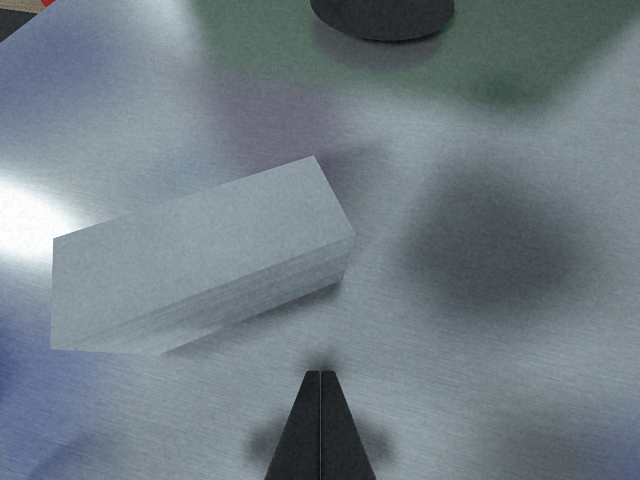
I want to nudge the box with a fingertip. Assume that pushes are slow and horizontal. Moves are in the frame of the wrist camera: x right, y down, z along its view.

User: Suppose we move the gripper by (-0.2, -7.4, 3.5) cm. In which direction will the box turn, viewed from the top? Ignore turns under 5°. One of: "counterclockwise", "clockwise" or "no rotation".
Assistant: counterclockwise
